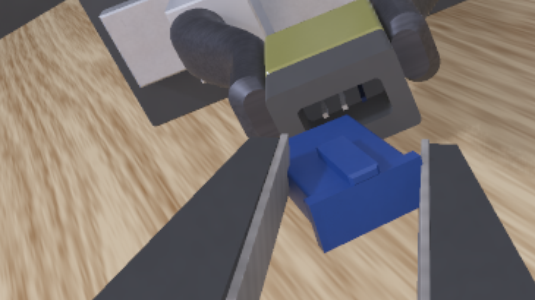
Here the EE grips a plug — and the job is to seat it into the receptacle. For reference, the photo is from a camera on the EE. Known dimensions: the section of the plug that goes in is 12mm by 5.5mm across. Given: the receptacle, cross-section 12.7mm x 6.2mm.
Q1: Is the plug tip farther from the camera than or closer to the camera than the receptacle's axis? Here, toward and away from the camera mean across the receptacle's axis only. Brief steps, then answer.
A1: Tip at [313, 147], receptacle at [346, 111]
Gap along the axis ≈ 7.2 mm
Pushed straight in, it lands at [309, 125]
Its miss has a component of 6.2 px farther from the camera
Scale that way ≈ 6.33 px/mm
Offset = 6.2 / 6.33 = 1.0 mm
Answer: farther

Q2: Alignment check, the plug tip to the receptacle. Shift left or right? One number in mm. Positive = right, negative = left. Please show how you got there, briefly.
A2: Tip at [313, 147], receptacle at [346, 111]
Gap along the axis ≈ 7.2 mm
Pushed straight in, it lands at [309, 125]
Its miss has a component of 38.2 px left
Scale that way ≈ 7.11 px/mm
Offset = 38.2 / 7.11 = 5.4 mm
Answer: 5.4

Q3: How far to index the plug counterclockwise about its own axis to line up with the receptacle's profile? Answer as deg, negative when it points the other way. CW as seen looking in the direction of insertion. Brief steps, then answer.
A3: Across its tip, its midline runs from [270, 165] to [353, 131]
Matched to the receptacle, that would run from [272, 170] to [351, 125]
So it's rolled about 8° clockwise
Answer: 8

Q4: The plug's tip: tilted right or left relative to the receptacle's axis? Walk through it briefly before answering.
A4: Tip at [313, 147]
20 mm back along its center line: [370, 200]
If it were straight, that would be at [324, 229]
The difference has a component of 50.8 px right
At about 9.23 px/mm, that's 50.8 / 9.23 = 5.5 mm
Its back end leans asin(5.5 / 20) = 16° that way, so its tip points left
Answer: left

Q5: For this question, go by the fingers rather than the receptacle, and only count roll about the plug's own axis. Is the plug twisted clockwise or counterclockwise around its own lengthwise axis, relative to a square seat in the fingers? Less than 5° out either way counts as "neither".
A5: counterclockwise

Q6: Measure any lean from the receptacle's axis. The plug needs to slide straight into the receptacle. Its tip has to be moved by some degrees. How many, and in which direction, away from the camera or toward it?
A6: 5 degrees, toward the camera.

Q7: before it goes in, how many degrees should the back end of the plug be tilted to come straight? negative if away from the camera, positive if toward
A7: -5°

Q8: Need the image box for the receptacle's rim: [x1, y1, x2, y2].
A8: [295, 76, 394, 146]

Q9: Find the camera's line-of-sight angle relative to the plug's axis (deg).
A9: 26°
